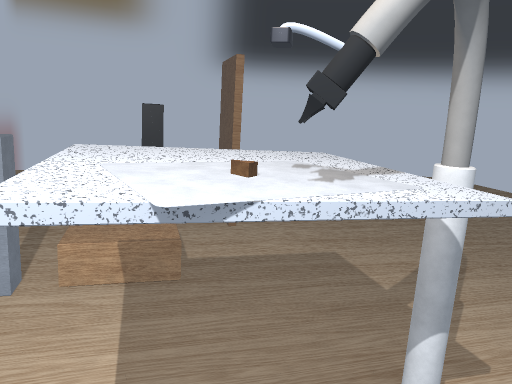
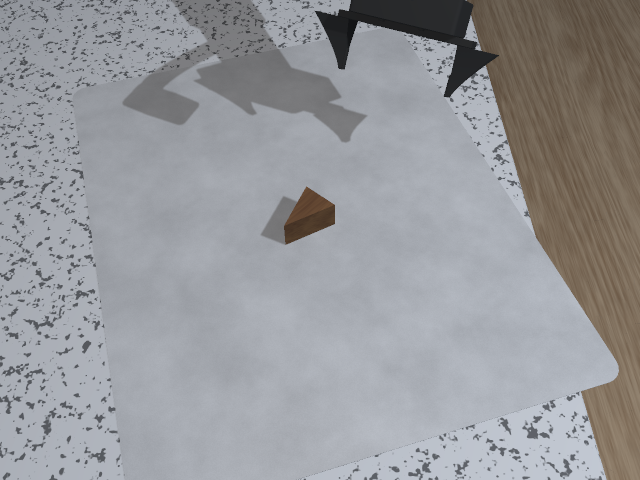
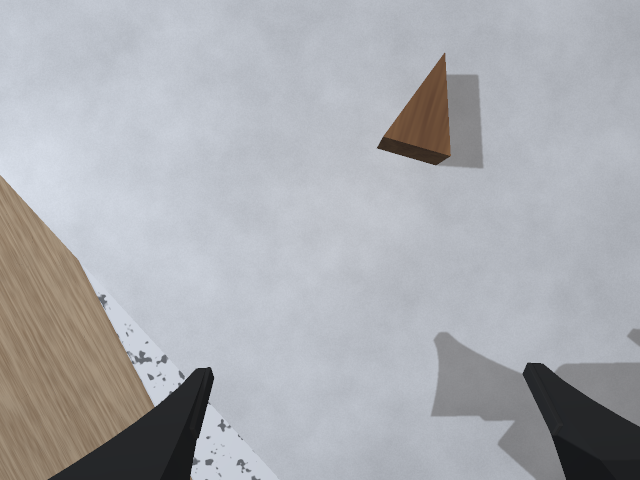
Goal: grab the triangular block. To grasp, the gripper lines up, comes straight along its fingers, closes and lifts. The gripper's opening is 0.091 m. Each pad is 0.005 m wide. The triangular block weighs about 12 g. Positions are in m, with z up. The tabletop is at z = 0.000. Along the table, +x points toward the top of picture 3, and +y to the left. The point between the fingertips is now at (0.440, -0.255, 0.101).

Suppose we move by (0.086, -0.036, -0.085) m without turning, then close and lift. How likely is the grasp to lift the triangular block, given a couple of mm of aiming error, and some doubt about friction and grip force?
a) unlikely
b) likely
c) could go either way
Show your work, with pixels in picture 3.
Open fingertips: (333, 145) and (514, 140)
Their height above the table: 0.016 m
Way in: clear.
The fingers overlap it by 0.013 m from their tips.
Width at the pads: 0.031 m
Once gripped, the pads press on it head-on.
Weight: about 12 g
Center of mass: (419, 122)
The pads can hold that.
Answer: b

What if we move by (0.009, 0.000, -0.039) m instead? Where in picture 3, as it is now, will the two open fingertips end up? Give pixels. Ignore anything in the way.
(242, 313) and (474, 309)

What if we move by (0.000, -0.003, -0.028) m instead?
(245, 345) and (495, 341)

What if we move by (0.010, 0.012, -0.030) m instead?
(205, 317) and (451, 312)
